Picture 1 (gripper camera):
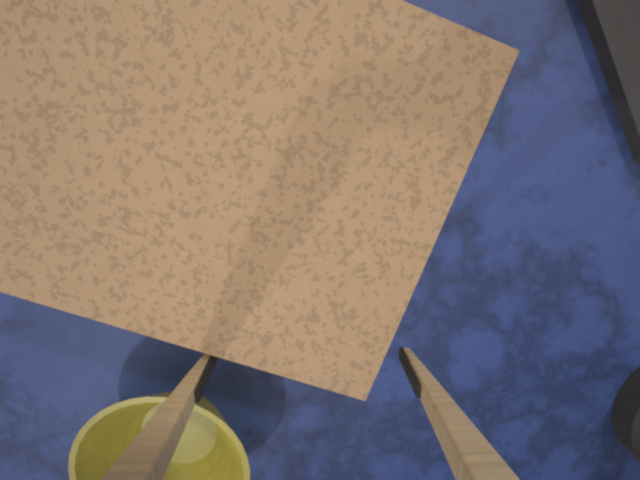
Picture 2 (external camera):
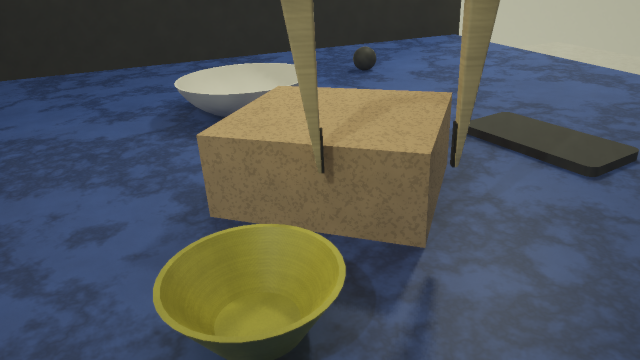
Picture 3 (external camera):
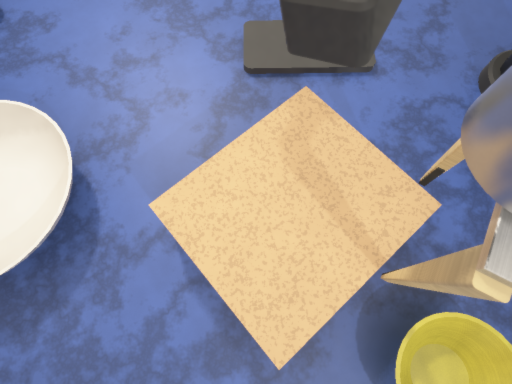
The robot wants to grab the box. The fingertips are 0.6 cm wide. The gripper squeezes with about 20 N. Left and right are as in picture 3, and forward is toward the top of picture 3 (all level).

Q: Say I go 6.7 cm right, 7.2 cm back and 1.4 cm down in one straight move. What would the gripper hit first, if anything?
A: Nothing
